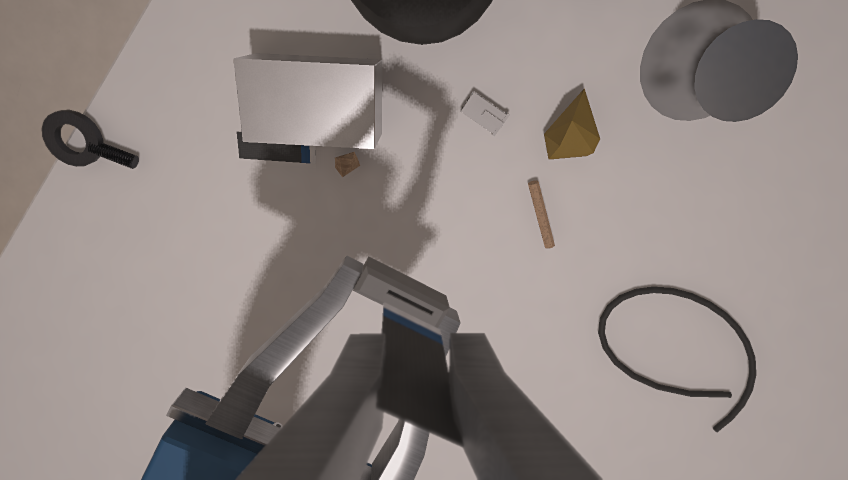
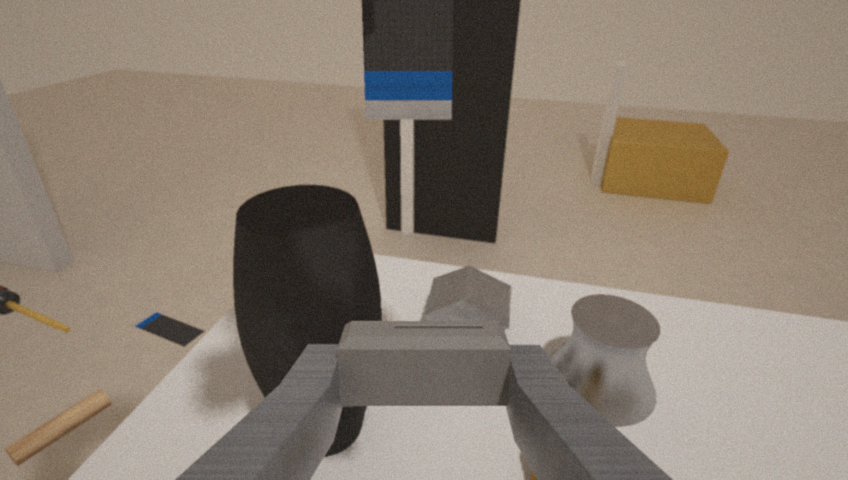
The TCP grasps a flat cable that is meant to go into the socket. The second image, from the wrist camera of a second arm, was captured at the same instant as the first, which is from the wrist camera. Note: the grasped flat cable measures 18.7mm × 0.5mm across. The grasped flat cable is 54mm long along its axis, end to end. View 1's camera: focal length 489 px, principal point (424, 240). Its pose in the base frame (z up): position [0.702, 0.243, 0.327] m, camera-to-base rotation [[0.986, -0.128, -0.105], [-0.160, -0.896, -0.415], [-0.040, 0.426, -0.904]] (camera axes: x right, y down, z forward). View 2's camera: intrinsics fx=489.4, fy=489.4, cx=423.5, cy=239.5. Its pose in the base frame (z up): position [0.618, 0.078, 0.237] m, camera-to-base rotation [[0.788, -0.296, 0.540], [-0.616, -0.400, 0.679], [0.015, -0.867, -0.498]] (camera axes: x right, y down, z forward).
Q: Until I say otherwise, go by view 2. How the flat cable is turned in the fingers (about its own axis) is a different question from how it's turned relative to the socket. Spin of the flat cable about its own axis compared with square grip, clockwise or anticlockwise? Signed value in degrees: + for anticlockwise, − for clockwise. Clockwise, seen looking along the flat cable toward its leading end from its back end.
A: -29

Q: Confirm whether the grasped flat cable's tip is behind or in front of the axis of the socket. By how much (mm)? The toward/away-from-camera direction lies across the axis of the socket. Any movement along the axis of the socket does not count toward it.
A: 10.6 mm behind

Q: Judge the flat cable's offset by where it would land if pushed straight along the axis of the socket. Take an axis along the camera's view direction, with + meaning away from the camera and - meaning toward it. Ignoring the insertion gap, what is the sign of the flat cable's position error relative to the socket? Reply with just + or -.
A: +

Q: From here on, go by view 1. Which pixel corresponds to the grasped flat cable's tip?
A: (412, 316)

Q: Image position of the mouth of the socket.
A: (410, 302)

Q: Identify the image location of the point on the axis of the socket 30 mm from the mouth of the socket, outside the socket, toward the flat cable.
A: (412, 335)

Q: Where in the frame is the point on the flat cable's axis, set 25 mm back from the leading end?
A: (415, 356)

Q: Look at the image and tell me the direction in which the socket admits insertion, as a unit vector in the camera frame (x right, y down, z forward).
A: [-0.05, -0.23, 0.97]

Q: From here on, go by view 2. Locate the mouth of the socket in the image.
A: (438, 326)

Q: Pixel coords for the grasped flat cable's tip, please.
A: (408, 119)

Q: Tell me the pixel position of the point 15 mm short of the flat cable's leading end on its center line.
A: (407, 45)

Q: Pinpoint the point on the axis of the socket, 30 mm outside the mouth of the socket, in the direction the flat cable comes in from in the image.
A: (439, 194)

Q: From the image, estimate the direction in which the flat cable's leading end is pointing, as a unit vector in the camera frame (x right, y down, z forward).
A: [0.00, 0.96, 0.29]

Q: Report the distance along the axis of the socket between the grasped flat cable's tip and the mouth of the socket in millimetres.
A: 44.5 mm

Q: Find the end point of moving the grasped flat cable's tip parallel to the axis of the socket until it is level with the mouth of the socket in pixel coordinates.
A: (410, 306)

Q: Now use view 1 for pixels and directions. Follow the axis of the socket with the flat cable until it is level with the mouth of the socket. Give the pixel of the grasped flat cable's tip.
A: (408, 271)
